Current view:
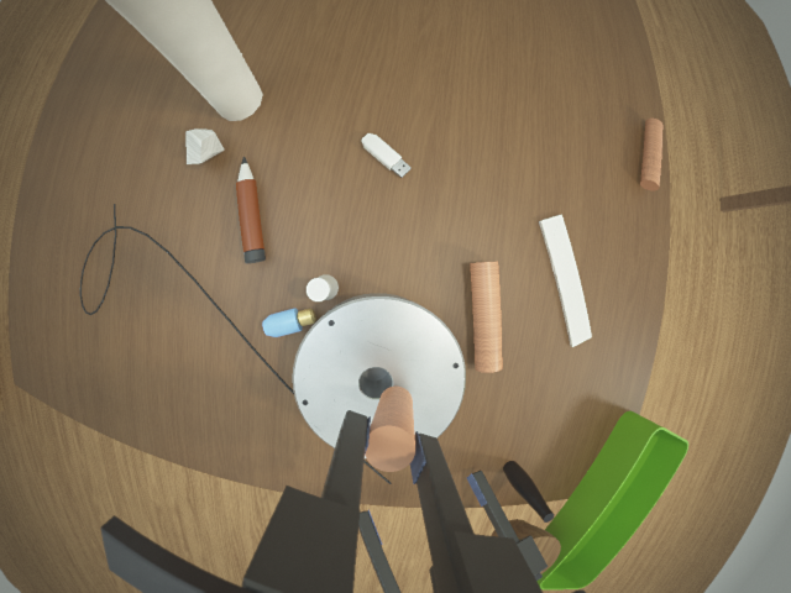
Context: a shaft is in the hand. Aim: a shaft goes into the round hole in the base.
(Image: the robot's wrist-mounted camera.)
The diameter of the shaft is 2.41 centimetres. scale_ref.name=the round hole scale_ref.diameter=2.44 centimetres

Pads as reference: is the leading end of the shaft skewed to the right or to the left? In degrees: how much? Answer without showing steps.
Right, 6°

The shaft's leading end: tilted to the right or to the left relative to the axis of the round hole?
Right

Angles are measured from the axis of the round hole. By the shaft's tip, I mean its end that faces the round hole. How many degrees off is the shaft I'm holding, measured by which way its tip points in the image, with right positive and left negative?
6°

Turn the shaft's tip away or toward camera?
toward

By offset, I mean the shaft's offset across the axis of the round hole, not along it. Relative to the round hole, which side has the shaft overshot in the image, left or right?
Right

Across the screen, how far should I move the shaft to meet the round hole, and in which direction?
12.4 mm to the left

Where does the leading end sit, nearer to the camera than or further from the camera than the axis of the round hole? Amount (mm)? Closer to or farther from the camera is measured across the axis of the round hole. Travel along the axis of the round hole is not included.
Further, 15.4 mm
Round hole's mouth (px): (375, 383)
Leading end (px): (396, 401)
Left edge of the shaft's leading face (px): (380, 404)
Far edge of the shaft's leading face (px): (398, 417)
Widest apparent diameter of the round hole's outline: 33 px
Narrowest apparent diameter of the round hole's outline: 31 px
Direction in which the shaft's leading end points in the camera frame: [0.04, 0.07, 1.00]

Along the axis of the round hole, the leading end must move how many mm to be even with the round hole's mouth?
Unclear from this far: roughly 0 to 8 mm. A closer look would settle it.
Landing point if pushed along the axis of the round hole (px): (395, 399)
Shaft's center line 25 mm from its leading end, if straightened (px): (399, 415)
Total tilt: 10°
